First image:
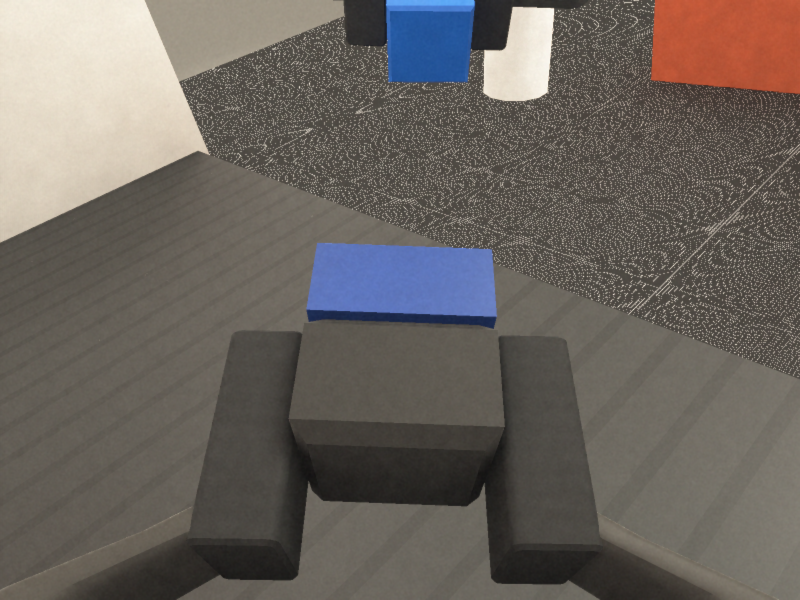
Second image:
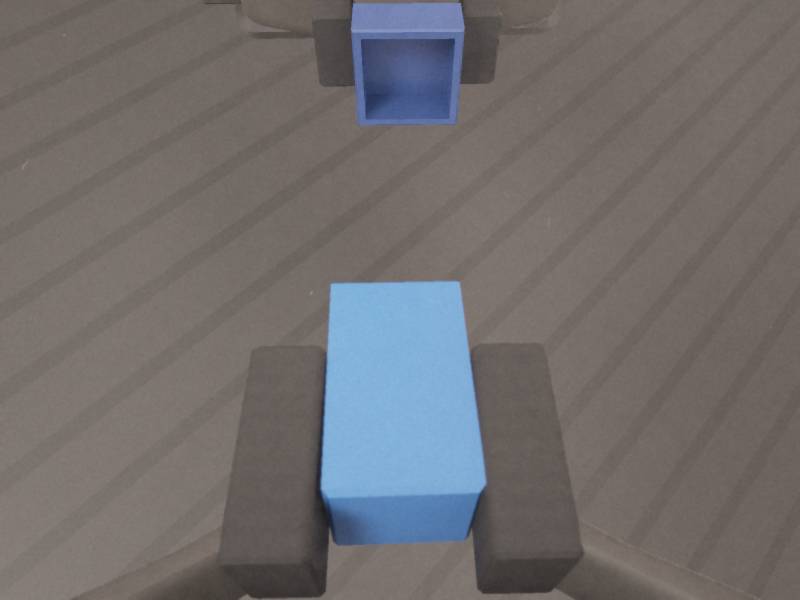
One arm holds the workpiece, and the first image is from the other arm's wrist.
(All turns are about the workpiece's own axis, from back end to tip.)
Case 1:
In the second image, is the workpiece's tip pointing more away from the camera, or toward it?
away
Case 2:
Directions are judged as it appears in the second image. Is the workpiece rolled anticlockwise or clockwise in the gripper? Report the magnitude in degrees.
clockwise, 1.3 degrees
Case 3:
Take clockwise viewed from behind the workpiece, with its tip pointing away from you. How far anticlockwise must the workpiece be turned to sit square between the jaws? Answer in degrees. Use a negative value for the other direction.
1.3
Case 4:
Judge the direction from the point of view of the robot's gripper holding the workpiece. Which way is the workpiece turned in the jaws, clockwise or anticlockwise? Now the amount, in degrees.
clockwise, 1.3 degrees
